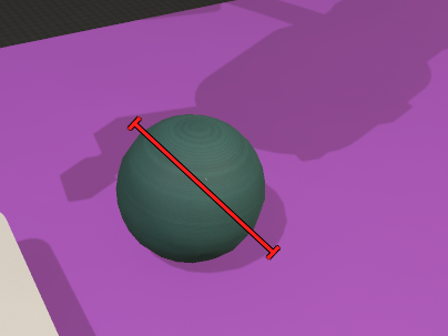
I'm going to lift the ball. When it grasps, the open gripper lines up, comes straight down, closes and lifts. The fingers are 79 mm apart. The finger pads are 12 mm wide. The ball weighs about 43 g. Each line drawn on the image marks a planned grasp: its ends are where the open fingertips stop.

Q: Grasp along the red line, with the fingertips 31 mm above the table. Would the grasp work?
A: Yes
